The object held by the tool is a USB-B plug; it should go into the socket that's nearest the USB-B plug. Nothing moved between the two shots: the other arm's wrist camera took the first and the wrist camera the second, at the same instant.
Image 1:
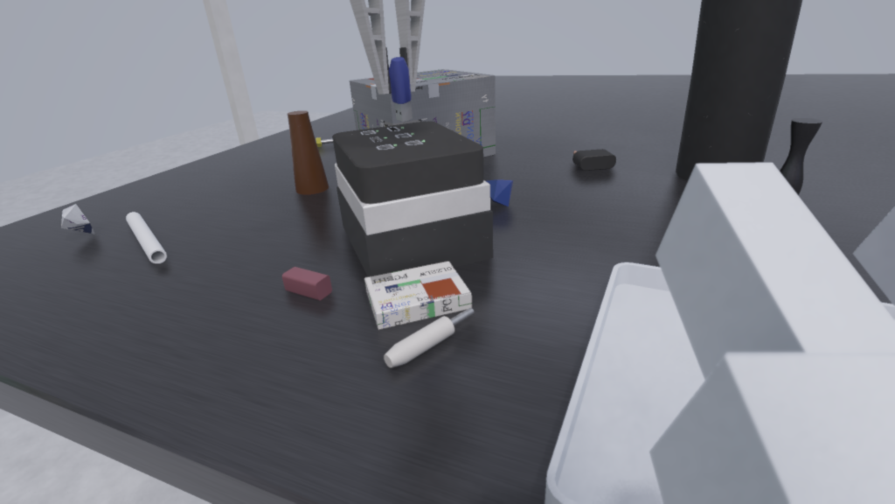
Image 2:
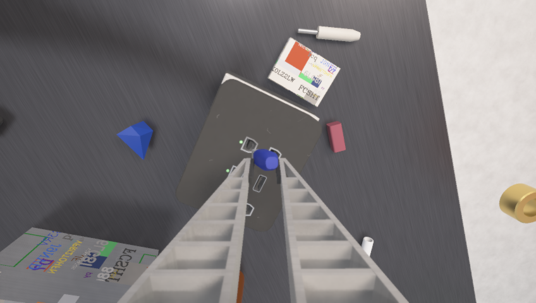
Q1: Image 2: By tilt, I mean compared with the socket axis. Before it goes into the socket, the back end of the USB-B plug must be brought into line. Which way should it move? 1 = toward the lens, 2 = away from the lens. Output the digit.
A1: 2

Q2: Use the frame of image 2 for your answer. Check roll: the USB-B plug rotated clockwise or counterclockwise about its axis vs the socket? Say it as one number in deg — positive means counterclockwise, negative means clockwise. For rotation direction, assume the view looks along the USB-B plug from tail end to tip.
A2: 26

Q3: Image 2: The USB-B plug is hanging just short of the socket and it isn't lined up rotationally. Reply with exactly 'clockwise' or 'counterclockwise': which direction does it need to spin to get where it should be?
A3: clockwise

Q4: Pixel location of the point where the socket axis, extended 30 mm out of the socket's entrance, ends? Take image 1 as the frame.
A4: [409, 94]

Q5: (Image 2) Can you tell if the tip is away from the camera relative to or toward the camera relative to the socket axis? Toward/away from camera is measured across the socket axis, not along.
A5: Away

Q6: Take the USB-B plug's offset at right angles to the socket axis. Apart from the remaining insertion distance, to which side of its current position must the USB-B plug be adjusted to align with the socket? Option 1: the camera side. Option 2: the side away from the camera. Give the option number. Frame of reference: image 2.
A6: 1

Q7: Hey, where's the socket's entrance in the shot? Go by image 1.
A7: [413, 143]

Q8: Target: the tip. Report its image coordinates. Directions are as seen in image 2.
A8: [257, 155]

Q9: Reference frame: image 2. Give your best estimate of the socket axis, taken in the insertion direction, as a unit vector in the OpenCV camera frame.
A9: [-0.08, -0.29, 0.95]

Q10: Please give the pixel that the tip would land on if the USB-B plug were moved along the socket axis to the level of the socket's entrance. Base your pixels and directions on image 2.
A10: [256, 148]

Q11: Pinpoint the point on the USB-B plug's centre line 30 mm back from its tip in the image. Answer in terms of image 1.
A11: [398, 70]

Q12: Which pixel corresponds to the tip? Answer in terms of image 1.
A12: [403, 119]

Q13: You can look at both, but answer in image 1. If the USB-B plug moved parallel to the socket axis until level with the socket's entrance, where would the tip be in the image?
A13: [406, 144]

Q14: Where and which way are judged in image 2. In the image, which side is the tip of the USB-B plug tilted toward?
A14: Left

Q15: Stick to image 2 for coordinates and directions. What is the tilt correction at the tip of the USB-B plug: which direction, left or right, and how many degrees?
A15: Right, 11°

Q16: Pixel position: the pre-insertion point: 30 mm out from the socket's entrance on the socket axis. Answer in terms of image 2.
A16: [251, 159]

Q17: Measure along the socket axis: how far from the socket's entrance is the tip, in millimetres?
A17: 15.6 mm

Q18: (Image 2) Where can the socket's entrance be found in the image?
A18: [249, 145]

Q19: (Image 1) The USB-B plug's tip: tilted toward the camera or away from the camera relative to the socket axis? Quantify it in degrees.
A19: Away, 15 degrees
